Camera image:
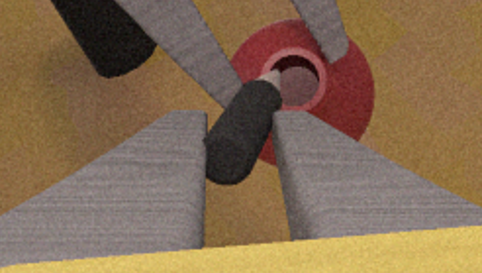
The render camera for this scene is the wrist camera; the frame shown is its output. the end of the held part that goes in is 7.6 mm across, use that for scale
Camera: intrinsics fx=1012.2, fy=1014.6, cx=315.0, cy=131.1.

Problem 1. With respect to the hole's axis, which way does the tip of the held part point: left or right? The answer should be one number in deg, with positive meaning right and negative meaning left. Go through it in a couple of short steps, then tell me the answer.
Tip at (276, 73)
50 mm back along its center line: (242, 130)
If it were straight, that would be at (261, 46)
The difference has a component of 19.7 px left
At about 6.35 px/mm, that's 19.7 / 6.35 = 3.1 mm
Its tail end leans asin(3.1 / 50) = 4° that way, so its tip points right
So: 4
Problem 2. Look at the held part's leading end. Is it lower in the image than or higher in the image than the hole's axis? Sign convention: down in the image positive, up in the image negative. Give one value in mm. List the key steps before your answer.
Tip at (276, 73), hole at (293, 80)
Gap along the axis ≈ 0.3 mm
Pushed straight in, it lands at (276, 73)
Its miss has a component of 7.6 px up in the image
Scale that way ≈ 4.85 px/mm
Offset = 7.6 / 4.85 = 1.6 mm
So: -1.6
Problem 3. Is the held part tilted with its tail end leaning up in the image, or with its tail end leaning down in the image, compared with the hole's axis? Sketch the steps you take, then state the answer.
Tip at (276, 73)
50 mm back along its center line: (242, 130)
If it were straight, that would be at (261, 46)
The difference has a component of 82.6 px down in the image
At about 6.36 px/mm, that's 82.6 / 6.36 = 13.0 mm
Its tail end leans asin(13.0 / 50) = 15° that way, so its tip points up in the image
So: Down
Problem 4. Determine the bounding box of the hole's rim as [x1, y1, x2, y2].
[267, 54, 319, 106]
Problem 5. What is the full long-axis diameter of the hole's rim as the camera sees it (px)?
52
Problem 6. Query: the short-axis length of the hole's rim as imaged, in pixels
51
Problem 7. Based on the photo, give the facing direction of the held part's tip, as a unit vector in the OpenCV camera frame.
[0.07, -0.24, 0.97]
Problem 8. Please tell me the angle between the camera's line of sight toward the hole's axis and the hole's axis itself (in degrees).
5
